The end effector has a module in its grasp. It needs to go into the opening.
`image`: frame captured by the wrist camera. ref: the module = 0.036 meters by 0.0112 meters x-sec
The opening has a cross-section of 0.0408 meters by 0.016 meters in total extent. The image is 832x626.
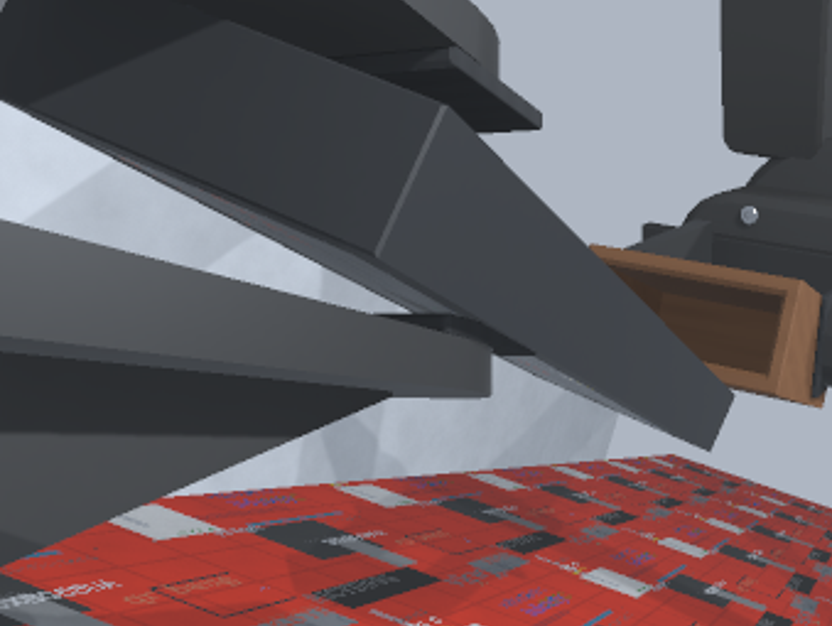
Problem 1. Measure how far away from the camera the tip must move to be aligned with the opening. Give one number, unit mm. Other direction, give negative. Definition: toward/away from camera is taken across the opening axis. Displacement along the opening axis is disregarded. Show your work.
Tip at (634, 386), opening at (680, 316)
Gap along the axis ≈ 21.6 mm
Pushed straight in, it lands at (681, 396)
Its miss has a component of 24.2 px closer to the camera
Scale that way ≈ 4.49 px/mm
Offset = 24.2 / 4.49 = 5.4 mm
So: 5.4
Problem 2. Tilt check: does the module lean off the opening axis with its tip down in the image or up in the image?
down
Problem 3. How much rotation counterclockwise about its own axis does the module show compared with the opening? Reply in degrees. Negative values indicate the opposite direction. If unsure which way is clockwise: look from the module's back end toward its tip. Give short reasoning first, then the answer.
Across its tip, its midline runs from (622, 414) to (647, 358)
Matched to the opening, that would run from (627, 415) to (642, 356)
So it's rolled about 10° clockwise
So: -10
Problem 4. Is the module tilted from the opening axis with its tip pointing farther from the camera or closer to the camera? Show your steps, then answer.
If it were straight, the module would be seen about 27° from end-on
It's seen about 21° from end-on
Its back end leans 27 - 21 = 6° closer to the camera, so its tip points farther from the camera
So: farther
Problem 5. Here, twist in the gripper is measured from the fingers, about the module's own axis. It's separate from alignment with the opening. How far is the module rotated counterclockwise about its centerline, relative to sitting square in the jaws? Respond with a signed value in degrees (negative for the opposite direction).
-21
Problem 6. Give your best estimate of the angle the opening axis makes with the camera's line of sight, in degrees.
25
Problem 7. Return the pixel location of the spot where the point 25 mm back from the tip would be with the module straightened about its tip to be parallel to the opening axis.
(562, 370)
